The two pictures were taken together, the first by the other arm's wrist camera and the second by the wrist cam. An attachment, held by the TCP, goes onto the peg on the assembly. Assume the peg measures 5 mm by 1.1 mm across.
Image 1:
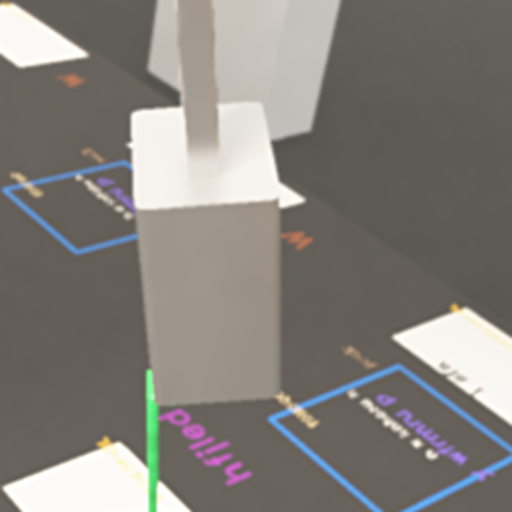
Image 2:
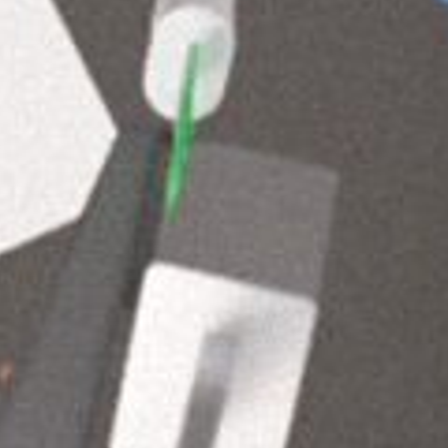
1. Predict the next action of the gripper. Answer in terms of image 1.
Swing the attachment's back end 4° to the right and 8° away from the viewer, pivoting on its leading end. Shift the attachment 5.7 mm to the left. Then slide it straight on.
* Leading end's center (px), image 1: [212, 348]
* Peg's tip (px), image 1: [153, 381]
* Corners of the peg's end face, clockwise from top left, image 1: [147, 367], [158, 367], [158, 396], [147, 396]
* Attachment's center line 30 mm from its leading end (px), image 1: [197, 70]
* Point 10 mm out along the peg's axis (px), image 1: [153, 294]
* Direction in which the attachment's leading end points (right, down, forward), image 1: [0.07, 0.77, 0.64]
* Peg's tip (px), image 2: [175, 212]
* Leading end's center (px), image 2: [245, 241]
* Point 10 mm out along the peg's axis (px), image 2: [171, 253]
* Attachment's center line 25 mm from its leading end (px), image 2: [207, 400]
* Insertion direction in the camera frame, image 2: [0.03, -0.32, 0.95]
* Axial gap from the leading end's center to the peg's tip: 3.8 mm
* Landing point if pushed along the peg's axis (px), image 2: [245, 225]
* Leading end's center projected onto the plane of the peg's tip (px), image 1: [210, 380]
